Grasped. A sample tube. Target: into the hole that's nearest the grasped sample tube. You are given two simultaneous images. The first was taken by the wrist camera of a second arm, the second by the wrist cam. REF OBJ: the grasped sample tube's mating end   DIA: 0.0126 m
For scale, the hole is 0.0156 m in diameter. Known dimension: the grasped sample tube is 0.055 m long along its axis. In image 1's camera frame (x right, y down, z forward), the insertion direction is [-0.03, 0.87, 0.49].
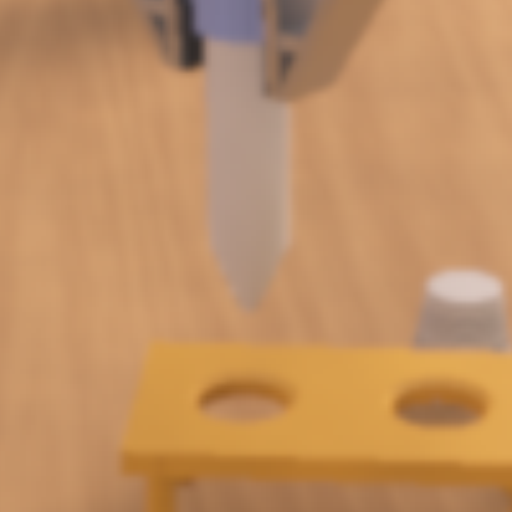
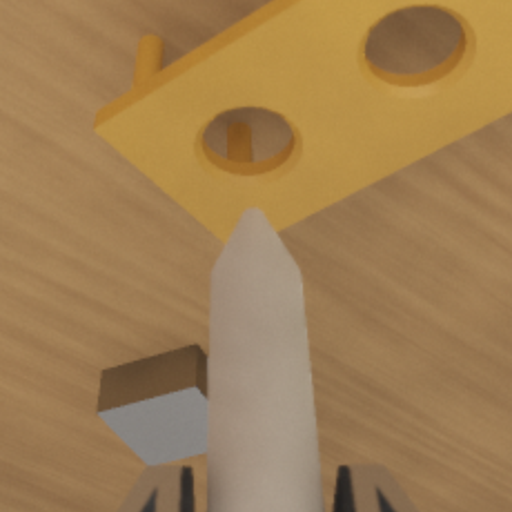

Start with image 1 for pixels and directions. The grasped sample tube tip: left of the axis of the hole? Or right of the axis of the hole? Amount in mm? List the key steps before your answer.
Tip at [249, 307], hole at [243, 395]
Gap along the axis ≈ 15.6 mm
Pushed straight in, it lands at [250, 393]
Its miss has a component of 6.7 px right
Scale that way ≈ 6.09 px/mm
Offset = 6.7 / 6.09 = 1.1 mm
Final answer: 1.1 mm right
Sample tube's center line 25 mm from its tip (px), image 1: [247, 160]
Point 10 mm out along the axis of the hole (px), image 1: [242, 341]
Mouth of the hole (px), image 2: [248, 147]
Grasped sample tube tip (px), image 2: [252, 215]
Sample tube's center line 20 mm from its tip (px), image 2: [258, 336]
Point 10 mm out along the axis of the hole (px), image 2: [250, 193]
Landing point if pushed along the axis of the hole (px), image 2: [249, 141]
